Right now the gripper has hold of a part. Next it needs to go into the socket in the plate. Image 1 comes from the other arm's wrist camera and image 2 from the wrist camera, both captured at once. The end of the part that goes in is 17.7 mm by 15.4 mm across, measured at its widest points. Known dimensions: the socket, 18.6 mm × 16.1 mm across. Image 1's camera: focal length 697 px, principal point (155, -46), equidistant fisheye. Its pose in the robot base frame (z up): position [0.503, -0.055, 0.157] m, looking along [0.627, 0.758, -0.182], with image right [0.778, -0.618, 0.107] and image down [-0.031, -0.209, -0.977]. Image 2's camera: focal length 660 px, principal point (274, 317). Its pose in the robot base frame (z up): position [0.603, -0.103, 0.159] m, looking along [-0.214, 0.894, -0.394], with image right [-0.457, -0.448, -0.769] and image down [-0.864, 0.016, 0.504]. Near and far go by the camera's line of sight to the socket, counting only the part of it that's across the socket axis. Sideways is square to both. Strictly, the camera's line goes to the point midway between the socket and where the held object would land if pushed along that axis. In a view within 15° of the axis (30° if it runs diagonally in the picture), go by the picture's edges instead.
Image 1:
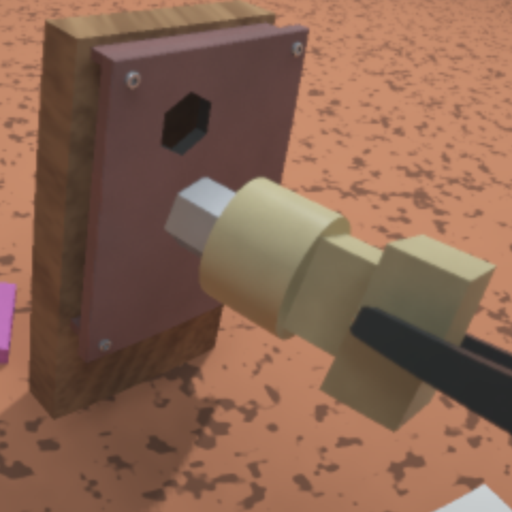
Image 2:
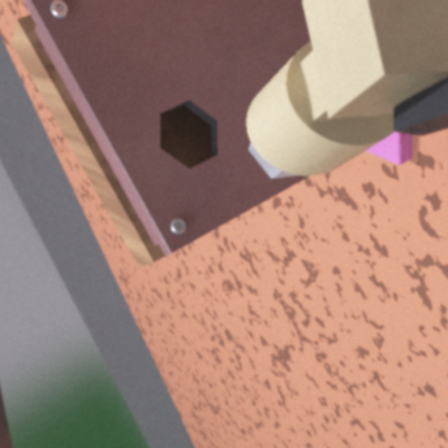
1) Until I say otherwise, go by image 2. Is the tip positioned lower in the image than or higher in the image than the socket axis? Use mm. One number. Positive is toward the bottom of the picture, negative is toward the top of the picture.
6.4
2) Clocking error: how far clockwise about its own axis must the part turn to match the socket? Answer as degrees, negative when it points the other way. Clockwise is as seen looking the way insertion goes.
-19
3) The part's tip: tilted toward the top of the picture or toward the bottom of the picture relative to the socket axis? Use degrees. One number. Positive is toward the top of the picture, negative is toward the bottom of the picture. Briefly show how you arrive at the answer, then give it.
Tip at (279, 147)
50 mm back along its center line: (391, 56)
If it were straight, that would be at (403, 80)
The difference has a component of 22.2 px toward the top of the picture
At about 5.43 px/mm, that's 22.2 / 5.43 = 4.1 mm
Its tail end leans asin(4.1 / 50) = 5° that way, so its tip points toward the bottom of the picture
Answer: -5
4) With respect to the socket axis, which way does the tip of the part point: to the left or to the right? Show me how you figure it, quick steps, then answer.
Tip at (279, 147)
50 mm back along its center line: (391, 56)
If it were straight, that would be at (403, 80)
The difference has a component of 11.3 px to the left
At about 4.55 px/mm, that's 11.3 / 4.55 = 2.5 mm
Its tail end leans asin(2.5 / 50) = 3° that way, so its tip points to the right
Answer: Right
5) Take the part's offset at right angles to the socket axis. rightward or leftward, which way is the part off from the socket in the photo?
rightward
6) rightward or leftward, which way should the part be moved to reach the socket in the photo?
leftward
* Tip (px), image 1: (190, 210)
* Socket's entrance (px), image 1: (186, 124)
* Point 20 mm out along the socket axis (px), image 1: (241, 155)
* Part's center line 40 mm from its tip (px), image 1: (333, 289)
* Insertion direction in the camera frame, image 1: [-0.62, -0.21, 0.76]
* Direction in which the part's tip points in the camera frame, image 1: [-0.69, -0.20, 0.69]
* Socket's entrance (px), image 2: (189, 134)
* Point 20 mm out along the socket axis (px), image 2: (217, 112)
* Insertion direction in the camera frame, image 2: [-0.45, 0.02, 0.89]
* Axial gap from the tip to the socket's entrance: 19.8 mm
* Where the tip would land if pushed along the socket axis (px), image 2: (247, 165)
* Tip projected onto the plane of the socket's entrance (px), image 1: (138, 174)
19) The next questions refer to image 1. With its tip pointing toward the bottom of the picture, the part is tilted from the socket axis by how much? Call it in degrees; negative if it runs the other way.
3
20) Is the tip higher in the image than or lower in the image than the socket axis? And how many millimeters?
Lower, 17.4 mm
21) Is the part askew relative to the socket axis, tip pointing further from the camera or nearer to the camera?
Nearer
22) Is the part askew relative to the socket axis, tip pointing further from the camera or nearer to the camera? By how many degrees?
Nearer, 4 deg
